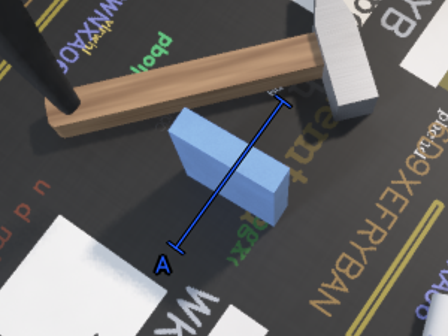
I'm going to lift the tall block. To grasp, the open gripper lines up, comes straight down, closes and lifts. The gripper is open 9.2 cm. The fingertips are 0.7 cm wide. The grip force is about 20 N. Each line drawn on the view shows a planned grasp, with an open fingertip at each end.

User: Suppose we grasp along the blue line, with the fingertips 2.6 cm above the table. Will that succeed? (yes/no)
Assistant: yes
